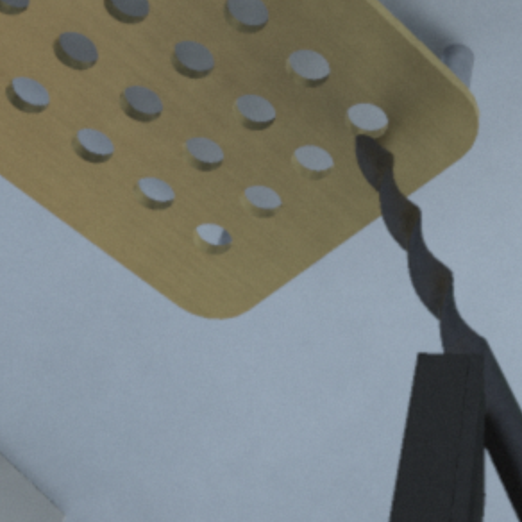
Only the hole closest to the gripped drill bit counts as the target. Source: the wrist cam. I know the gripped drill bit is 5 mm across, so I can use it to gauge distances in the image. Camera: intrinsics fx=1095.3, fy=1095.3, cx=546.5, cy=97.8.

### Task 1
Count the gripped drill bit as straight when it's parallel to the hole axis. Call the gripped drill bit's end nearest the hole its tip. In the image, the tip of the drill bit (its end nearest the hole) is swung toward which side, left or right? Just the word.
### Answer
left

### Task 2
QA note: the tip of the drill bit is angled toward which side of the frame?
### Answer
Left

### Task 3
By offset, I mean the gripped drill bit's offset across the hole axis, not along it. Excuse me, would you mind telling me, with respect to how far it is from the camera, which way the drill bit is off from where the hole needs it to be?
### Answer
Too far from the camera

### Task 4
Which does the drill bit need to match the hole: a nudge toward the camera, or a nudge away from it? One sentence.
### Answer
It needs a nudge toward the camera.

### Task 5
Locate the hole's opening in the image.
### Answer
[366, 121]

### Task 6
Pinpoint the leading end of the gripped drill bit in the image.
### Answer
[368, 144]

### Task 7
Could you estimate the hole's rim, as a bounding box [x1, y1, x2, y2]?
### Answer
[344, 103, 387, 139]

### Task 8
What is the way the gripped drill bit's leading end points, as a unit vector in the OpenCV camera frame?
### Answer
[-0.39, -0.52, 0.76]

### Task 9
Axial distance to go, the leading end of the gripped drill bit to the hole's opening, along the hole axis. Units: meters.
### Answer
0.001 m

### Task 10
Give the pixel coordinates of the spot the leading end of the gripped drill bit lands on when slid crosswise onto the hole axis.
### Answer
[365, 125]

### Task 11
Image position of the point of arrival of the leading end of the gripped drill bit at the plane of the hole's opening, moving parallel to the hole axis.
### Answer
[369, 140]

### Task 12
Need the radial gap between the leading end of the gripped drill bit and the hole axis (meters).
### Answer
0.003
